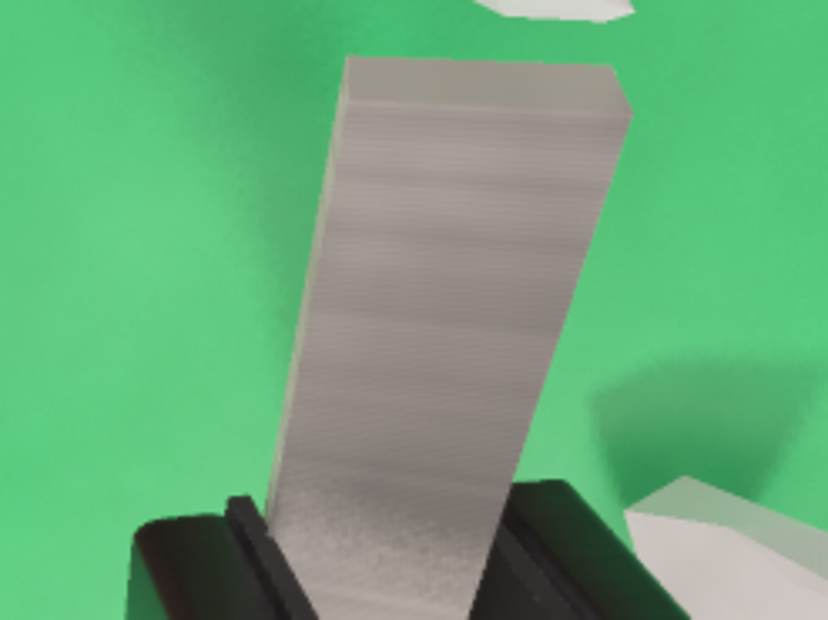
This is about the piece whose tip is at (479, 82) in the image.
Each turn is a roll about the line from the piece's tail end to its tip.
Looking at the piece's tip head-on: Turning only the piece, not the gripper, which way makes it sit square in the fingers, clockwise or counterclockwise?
Counterclockwise
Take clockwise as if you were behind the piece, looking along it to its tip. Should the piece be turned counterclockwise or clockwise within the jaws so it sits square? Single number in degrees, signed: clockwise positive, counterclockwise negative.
22.5
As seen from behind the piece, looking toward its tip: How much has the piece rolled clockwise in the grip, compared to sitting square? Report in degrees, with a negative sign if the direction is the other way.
-22.5
